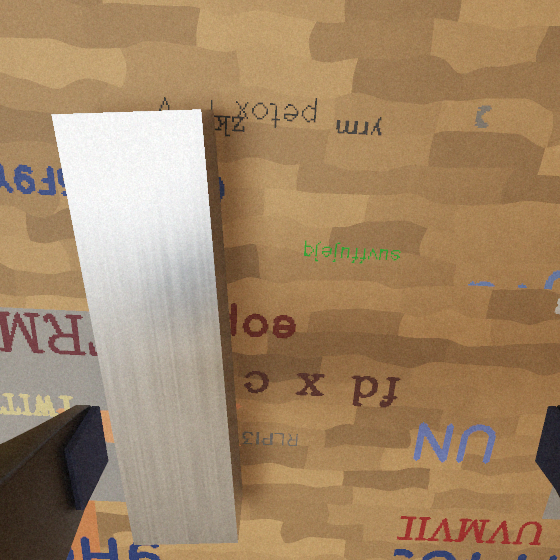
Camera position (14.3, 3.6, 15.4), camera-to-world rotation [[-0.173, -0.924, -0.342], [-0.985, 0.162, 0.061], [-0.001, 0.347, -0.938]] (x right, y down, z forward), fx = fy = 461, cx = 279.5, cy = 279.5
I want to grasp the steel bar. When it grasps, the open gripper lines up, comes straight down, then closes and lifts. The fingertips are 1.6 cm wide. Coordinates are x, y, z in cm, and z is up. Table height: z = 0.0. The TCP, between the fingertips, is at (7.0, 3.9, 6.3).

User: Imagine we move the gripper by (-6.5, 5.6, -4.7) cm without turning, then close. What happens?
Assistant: It swings in the fingers, since they grip too far from its center of mass.

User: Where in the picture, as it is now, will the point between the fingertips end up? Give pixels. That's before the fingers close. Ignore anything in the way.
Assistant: (193, 508)
